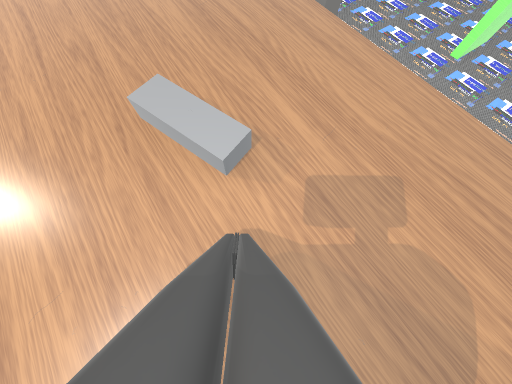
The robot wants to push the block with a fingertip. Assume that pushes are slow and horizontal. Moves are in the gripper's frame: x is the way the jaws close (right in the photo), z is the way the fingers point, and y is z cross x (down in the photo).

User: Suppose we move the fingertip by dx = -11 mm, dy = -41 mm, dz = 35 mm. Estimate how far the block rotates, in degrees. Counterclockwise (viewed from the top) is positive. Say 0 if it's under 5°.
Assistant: 9

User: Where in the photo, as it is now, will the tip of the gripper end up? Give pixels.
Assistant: (221, 150)

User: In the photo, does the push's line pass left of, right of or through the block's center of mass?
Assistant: Right of it
